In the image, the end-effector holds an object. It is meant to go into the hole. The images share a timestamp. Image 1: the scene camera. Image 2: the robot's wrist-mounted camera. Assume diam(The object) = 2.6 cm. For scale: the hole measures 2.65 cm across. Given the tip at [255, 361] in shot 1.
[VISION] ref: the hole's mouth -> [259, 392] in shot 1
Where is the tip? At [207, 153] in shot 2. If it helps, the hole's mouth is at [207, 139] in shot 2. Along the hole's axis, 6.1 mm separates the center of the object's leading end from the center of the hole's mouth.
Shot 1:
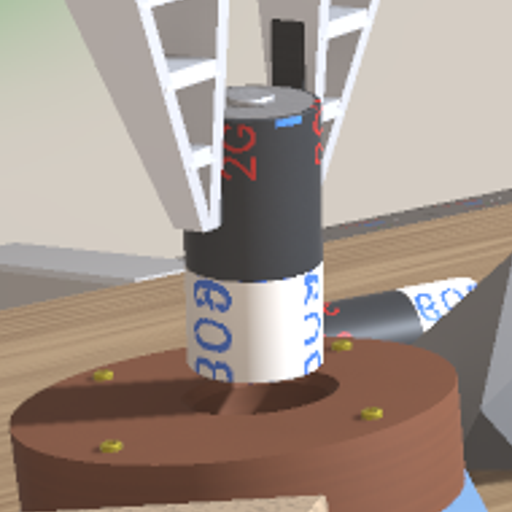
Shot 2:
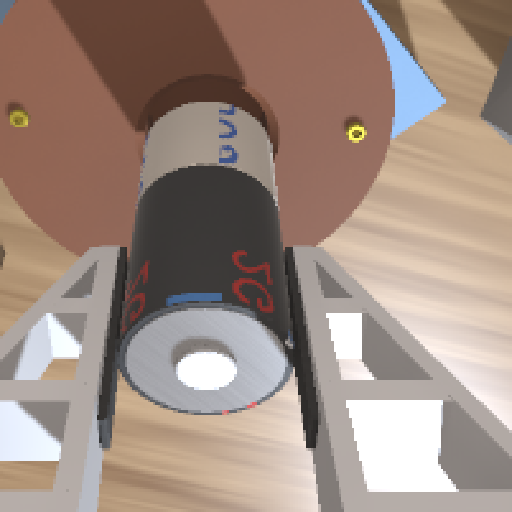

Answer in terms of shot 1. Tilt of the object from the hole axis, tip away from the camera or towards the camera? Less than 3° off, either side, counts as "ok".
Away

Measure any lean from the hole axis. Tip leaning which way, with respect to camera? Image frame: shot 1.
Away from the camera.

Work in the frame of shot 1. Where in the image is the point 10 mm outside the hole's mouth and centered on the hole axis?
[254, 341]

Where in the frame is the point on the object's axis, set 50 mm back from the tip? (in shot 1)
[250, 101]

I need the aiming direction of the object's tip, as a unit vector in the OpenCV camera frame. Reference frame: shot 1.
[0.04, 0.90, 0.44]

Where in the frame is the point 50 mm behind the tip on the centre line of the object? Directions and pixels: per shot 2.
[205, 363]

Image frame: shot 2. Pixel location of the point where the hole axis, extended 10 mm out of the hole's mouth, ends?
[207, 164]

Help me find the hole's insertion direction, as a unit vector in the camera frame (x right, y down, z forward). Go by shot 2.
[0.00, -0.43, 0.90]

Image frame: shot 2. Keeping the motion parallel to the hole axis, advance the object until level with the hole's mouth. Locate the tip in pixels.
[207, 138]

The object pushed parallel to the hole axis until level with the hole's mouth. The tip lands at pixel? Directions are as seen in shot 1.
[258, 392]

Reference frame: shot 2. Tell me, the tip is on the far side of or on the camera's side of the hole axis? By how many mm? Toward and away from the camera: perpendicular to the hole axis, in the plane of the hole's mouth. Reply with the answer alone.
Camera's side, 0.2 mm
